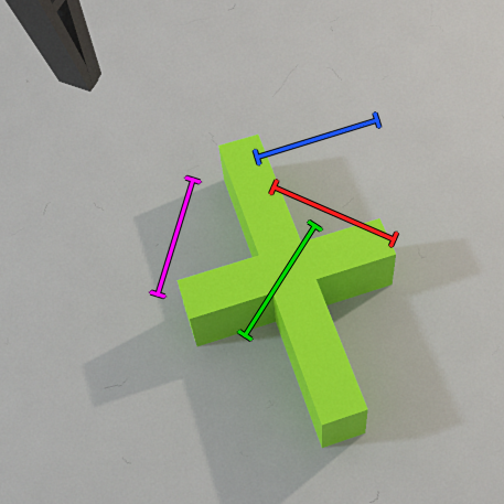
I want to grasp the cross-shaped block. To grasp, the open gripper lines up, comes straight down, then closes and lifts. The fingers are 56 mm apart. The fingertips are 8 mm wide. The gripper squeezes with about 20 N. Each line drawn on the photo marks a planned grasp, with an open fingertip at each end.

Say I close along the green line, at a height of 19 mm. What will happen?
It's held firmly, and lifts cleanly.
